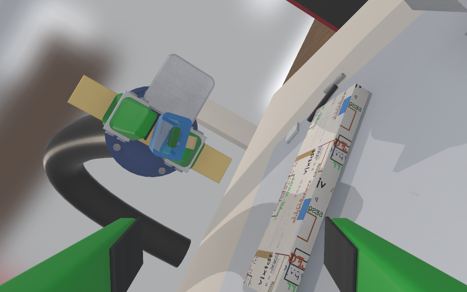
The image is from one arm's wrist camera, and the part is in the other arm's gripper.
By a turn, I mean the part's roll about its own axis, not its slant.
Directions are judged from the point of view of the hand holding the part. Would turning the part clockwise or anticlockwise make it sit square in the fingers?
anticlockwise
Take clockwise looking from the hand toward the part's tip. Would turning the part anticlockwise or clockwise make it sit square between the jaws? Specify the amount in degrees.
14° anticlockwise
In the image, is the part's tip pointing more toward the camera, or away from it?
toward
